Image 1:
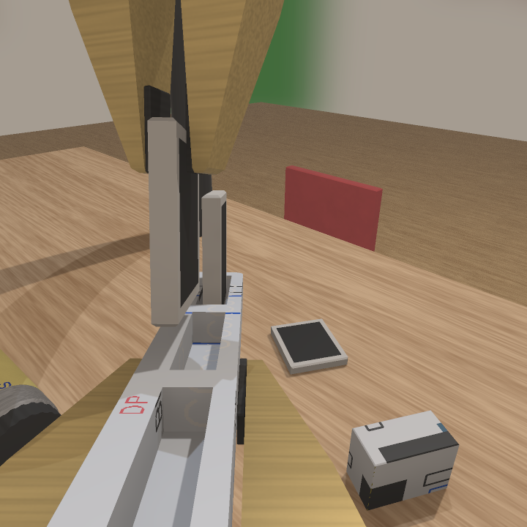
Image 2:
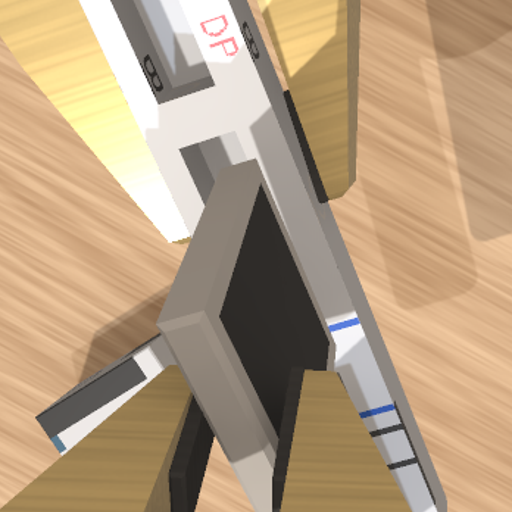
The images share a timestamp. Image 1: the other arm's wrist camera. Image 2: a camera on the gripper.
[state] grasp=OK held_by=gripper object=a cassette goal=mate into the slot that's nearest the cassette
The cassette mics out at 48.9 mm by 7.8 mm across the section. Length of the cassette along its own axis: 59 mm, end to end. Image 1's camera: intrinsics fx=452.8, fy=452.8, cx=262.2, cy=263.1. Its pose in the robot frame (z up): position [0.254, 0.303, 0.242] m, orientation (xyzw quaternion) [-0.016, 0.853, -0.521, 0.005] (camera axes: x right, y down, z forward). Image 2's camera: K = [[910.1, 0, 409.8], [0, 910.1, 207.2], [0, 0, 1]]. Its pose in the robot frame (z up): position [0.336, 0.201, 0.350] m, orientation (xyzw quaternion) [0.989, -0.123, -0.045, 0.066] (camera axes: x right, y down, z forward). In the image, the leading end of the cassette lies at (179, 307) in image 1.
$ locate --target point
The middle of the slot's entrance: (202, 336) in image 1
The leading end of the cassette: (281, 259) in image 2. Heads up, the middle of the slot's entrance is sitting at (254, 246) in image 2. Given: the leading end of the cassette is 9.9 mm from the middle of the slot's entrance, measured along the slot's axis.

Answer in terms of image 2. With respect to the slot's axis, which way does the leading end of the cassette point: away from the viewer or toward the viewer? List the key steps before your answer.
Leading end at (281, 259)
50 mm back along its center line: (249, 407)
If it were straight, that would be at (242, 393)
The difference has a component of 12.0 px away from the viewer
At about 4.96 px/mm, that's 12.0 / 4.96 = 2.4 mm
Its rear end leans asin(2.4 / 50) = 3° that way, so its leading end points toward the viewer
So: toward
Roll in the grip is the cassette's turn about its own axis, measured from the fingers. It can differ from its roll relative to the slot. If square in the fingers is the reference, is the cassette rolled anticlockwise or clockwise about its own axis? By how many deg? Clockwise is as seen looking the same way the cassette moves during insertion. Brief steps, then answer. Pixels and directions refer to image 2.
Across its leading end, its midline runs from (269, 262) to (294, 255)
Square in the fingers, that would run from (269, 258) to (294, 259)
So it's rolled about 21° anticlockwise
So: anticlockwise, 21 degrees
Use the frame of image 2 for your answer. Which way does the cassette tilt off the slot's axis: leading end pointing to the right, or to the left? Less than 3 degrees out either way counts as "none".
none
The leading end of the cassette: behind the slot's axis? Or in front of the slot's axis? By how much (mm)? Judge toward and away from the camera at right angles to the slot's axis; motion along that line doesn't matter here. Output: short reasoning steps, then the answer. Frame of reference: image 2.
Image 2: leading end at (281, 259), slot at (254, 246)
Image 1: leading end at (179, 307), slot at (202, 336)
Let g be the gap along the axis, d the offset away from image 2's camera, and s the offset to the right in image 2
s ≈ 6.6 mm
In image 2 it looks 0.5 mm out along the axis: 0.46 g + 0.89 d - 0.03 s = 0.5
In image 1 it looks 9.8 mm out along the axis: 0.94 g + 0.25 d + 0.25 s = 9.8
Solving: g = 9.8 mm, d = -4.3 mm
So: in front, 4.3 mm
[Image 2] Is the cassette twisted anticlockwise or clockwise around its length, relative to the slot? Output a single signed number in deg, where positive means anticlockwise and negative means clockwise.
-1
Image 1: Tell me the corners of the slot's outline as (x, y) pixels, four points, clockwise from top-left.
(192, 311), (225, 312), (216, 370), (169, 369)
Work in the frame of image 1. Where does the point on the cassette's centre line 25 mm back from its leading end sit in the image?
(178, 234)
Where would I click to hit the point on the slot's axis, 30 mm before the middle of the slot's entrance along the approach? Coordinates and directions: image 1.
(201, 250)
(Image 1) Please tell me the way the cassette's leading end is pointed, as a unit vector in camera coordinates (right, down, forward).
[-0.02, 0.99, 0.14]
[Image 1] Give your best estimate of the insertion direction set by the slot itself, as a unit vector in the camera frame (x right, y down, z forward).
[-0.02, 0.98, 0.20]
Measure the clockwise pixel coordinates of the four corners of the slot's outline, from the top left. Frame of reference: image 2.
(178, 148), (235, 130), (323, 336), (271, 351)
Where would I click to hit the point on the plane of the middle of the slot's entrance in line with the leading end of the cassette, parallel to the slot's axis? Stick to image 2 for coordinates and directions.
(287, 239)
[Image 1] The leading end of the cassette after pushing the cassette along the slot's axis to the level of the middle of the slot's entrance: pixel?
(179, 335)
